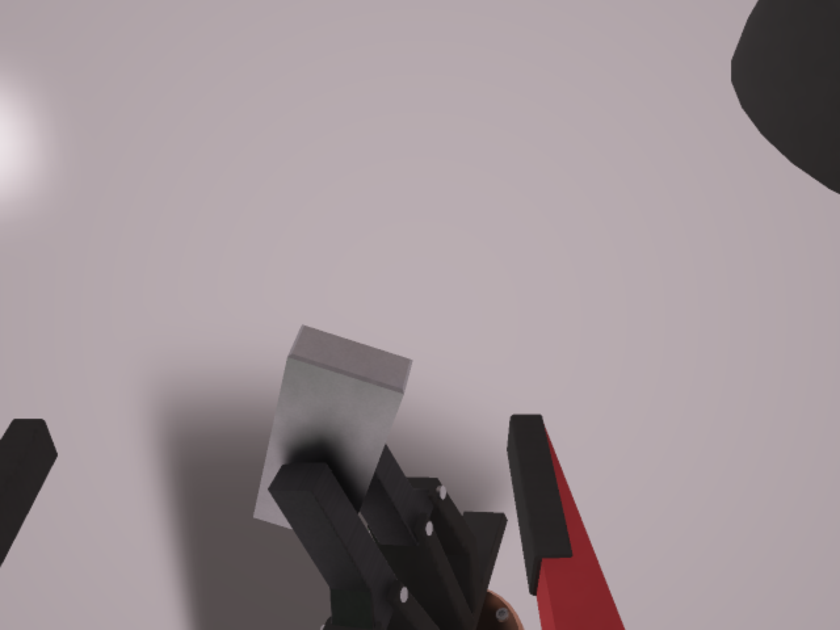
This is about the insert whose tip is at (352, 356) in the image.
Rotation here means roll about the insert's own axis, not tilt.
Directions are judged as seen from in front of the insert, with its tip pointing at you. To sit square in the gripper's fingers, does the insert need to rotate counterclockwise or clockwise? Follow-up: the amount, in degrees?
Clockwise, 8°
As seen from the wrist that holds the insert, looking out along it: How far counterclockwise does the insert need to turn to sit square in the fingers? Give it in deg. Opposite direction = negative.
8
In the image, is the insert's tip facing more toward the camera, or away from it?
Toward
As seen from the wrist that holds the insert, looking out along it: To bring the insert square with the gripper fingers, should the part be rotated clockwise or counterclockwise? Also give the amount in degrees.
Counterclockwise, 8°
